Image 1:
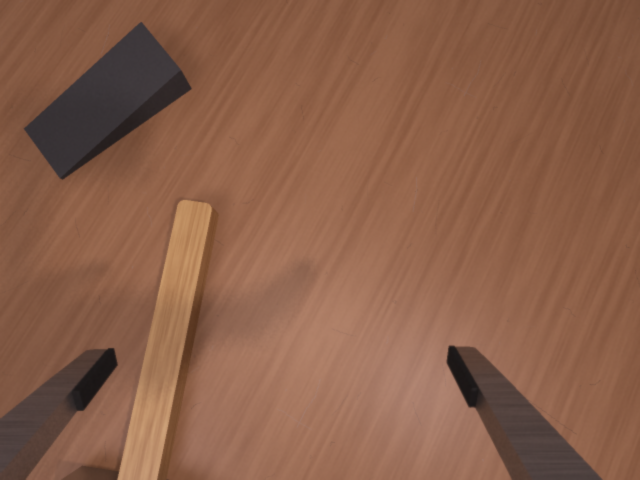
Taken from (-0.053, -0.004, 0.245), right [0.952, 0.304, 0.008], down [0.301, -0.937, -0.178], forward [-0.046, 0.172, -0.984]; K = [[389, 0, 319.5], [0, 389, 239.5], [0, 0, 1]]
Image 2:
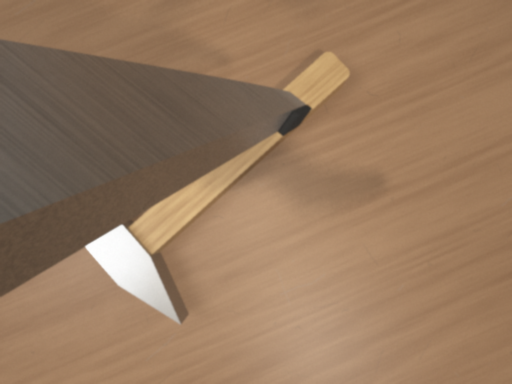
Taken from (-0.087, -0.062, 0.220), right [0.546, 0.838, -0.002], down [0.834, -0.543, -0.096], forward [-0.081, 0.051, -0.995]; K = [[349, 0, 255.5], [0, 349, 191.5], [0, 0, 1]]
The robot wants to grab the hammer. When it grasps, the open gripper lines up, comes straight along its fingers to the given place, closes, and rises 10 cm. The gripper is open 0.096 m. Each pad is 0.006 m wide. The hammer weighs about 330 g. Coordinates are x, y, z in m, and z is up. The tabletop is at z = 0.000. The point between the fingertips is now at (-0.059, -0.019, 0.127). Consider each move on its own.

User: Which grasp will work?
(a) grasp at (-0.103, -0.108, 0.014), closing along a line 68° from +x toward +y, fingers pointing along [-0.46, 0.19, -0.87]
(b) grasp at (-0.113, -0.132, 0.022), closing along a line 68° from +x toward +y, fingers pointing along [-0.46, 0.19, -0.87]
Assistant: (a)
